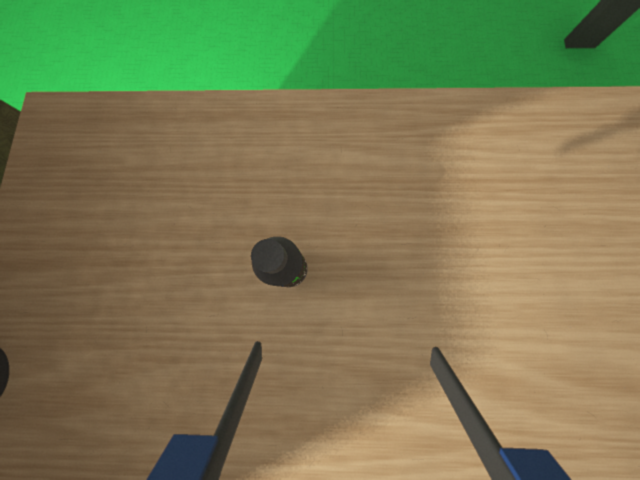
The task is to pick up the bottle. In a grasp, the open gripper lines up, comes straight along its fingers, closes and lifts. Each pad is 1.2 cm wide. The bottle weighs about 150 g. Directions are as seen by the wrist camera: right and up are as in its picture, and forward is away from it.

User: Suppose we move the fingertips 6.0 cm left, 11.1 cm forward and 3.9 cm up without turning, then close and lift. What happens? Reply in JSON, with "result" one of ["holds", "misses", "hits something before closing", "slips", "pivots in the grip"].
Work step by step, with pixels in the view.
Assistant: Open fingertips: (224, 257) and (313, 259)
Their height above the table: 10.9 cm
Way in: clear.
The fingers overlap it by 2.7 cm from their tips.
Width at the pads: 2.9 cm
Once gripped, the pads press on it about 20° from head-on.
Weight: about 150 g
Center of mass: (282, 264)
The pads can hold that.
Answer: {"result": "holds"}

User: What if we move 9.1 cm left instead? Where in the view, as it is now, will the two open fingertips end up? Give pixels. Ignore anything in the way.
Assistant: (80, 350) and (245, 355)

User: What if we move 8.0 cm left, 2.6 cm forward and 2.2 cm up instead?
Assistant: (139, 294) and (276, 298)

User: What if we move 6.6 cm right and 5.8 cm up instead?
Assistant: (393, 234) and (563, 237)

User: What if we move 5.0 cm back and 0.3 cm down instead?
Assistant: (225, 429) and (500, 441)
